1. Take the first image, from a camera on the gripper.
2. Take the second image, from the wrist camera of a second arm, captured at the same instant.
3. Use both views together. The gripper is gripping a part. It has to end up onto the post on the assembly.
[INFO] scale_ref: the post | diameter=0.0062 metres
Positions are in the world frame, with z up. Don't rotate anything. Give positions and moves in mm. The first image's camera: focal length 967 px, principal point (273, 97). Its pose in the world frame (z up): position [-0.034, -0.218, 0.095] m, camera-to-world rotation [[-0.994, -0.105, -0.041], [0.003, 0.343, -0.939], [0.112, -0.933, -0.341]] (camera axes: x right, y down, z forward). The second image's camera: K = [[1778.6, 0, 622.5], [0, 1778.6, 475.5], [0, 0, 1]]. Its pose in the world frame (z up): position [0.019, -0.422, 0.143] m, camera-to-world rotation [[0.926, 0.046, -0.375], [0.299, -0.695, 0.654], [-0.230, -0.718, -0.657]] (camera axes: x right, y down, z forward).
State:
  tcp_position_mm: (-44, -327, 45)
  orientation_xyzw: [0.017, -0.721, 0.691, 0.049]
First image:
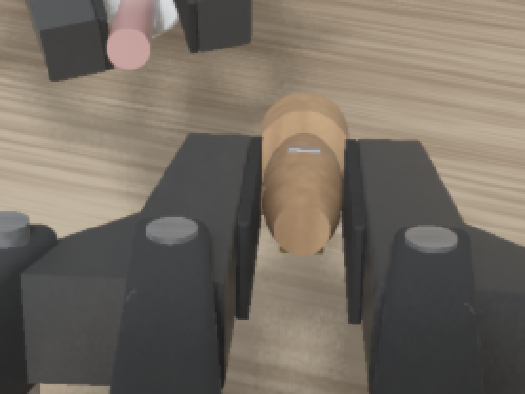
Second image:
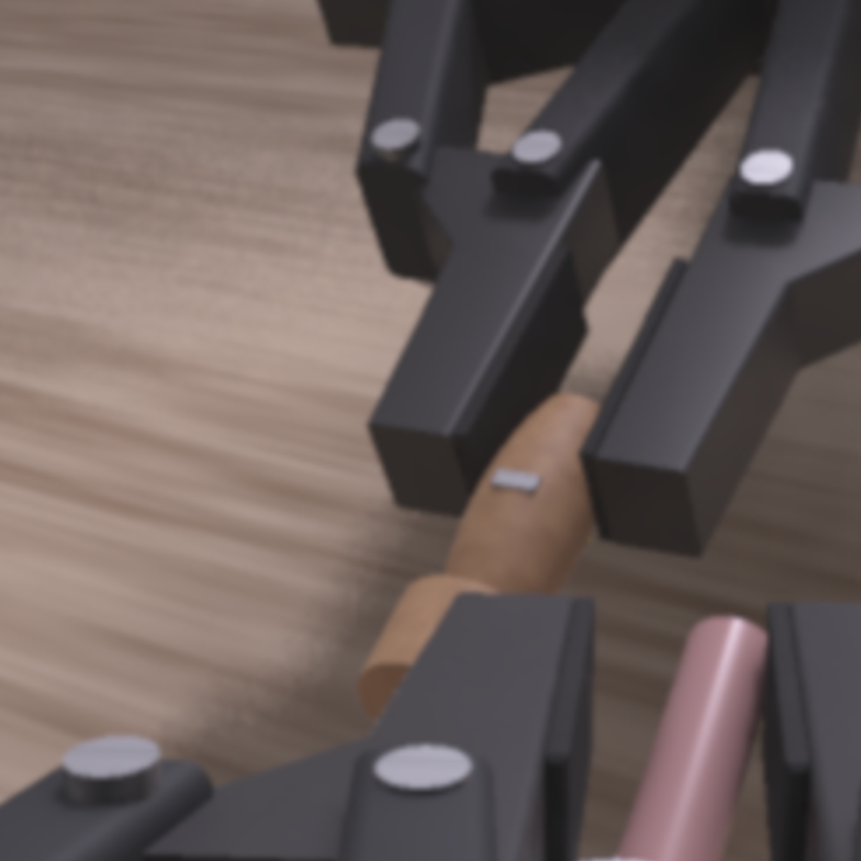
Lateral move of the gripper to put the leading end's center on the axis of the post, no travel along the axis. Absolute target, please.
(-18, -325, 55)
